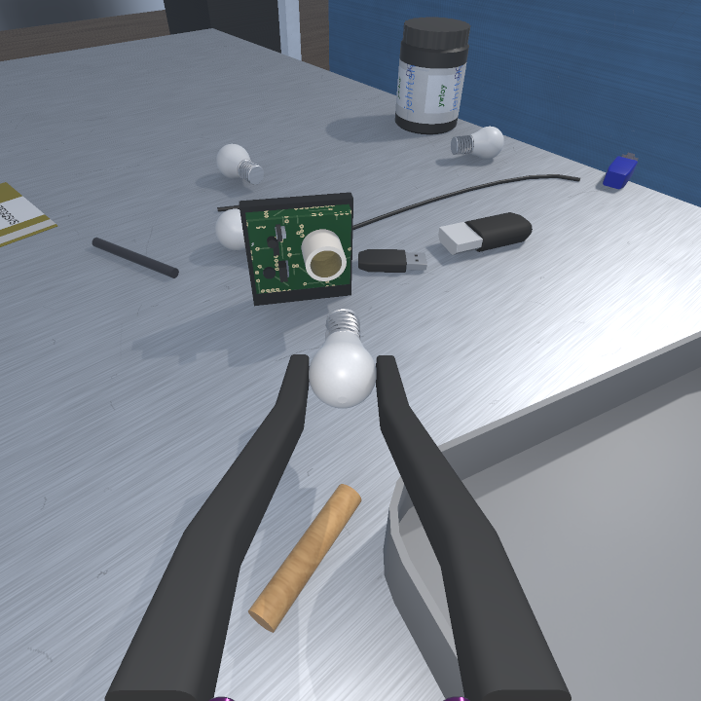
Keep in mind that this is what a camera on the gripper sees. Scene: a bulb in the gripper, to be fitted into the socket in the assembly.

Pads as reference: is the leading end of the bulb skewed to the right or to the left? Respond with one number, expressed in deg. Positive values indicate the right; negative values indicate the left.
0.0
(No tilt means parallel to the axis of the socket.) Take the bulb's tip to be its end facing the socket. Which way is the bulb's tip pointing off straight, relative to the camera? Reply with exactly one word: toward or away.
away
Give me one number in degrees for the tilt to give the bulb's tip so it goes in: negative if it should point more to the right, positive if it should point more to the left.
+10.8°
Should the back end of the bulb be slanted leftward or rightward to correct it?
It should be slanted rightward.
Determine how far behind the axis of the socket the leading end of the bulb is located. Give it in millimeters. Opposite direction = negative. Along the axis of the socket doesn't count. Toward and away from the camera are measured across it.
-0.7
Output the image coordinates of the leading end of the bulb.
[343, 320]
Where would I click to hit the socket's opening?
[326, 264]
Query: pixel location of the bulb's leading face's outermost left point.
[326, 323]
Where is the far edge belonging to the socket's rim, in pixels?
[329, 276]
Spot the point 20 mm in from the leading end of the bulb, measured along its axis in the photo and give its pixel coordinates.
[342, 355]
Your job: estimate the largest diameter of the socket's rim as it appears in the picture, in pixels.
32
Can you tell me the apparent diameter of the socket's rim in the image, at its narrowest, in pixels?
26
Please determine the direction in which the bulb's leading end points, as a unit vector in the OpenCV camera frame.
[0.00, -0.70, 0.72]
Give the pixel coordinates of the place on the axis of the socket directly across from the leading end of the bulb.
[342, 322]
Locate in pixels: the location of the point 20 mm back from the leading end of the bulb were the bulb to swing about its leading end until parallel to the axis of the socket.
[353, 355]
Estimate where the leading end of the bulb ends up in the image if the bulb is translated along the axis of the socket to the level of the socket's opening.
[326, 262]
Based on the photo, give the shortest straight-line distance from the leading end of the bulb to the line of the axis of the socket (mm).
0.7
